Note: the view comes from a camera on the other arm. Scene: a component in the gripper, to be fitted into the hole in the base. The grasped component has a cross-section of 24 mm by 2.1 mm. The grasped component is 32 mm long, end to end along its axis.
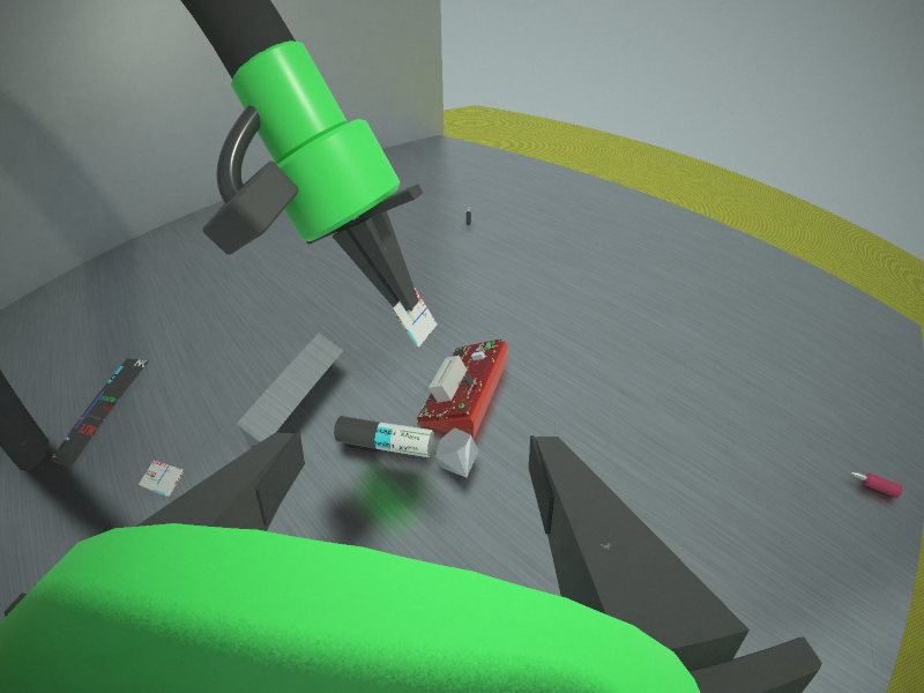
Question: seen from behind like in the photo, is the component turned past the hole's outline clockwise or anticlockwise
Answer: clockwise

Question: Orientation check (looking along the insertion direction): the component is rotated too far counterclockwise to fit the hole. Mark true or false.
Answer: False

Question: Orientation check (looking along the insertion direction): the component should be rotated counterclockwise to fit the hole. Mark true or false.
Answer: True

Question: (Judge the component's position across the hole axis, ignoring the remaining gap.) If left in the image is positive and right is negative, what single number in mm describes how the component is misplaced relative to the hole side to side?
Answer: -2.9 mm

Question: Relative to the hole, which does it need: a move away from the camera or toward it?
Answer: away

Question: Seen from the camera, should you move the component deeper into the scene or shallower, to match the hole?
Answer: Deeper
